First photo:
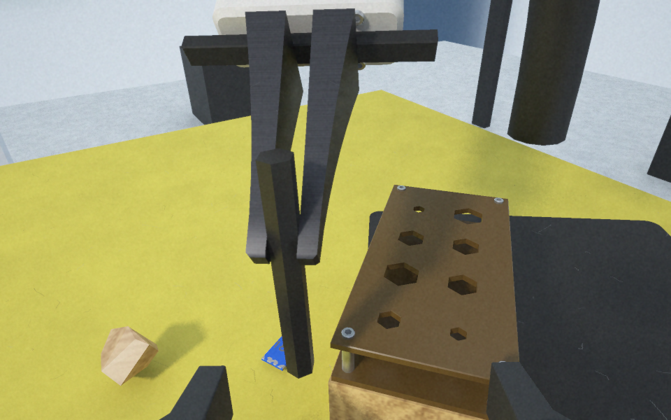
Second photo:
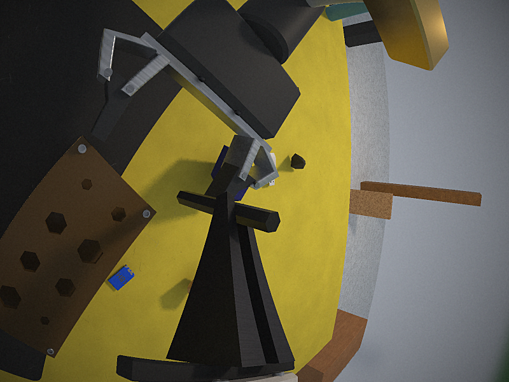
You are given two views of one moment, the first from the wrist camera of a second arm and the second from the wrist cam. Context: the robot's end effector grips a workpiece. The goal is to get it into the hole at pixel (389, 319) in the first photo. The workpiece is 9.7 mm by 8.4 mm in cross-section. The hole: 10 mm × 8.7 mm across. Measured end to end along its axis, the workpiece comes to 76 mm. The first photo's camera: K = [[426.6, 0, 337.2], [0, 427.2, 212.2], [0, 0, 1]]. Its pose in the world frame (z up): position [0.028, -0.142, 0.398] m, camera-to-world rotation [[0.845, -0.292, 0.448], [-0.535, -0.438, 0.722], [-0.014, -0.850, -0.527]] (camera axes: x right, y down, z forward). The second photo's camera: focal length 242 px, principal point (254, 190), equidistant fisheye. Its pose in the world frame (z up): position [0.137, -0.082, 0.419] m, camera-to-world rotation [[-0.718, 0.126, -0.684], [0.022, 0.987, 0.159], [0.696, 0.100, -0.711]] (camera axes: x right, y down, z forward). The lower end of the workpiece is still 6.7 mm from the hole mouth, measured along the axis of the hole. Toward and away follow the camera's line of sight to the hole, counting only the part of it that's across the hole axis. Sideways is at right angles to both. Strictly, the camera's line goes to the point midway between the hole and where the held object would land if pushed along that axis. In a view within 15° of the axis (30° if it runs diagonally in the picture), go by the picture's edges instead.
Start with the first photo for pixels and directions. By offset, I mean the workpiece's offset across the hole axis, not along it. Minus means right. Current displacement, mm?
32 mm
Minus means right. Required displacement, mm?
-32 mm
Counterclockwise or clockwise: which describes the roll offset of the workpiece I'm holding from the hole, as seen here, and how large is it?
Counterclockwise, 12°.
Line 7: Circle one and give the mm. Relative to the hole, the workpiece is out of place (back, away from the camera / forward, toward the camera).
Forward, toward the camera, 28 mm
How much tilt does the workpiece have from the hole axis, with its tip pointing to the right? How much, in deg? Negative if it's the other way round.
1
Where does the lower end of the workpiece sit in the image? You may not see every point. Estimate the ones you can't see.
(300, 366)
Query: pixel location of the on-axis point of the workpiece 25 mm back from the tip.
(294, 311)
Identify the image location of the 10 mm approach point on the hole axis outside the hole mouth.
(390, 300)
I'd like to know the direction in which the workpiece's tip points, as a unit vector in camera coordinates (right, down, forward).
[0.04, 0.85, 0.52]
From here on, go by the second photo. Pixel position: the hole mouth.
(118, 214)
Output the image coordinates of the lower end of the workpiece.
(182, 197)
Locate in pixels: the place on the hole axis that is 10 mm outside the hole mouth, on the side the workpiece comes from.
(122, 218)
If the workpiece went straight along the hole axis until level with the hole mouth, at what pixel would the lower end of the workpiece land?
(178, 195)
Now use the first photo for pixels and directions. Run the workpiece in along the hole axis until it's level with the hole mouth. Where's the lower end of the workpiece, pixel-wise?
(302, 379)
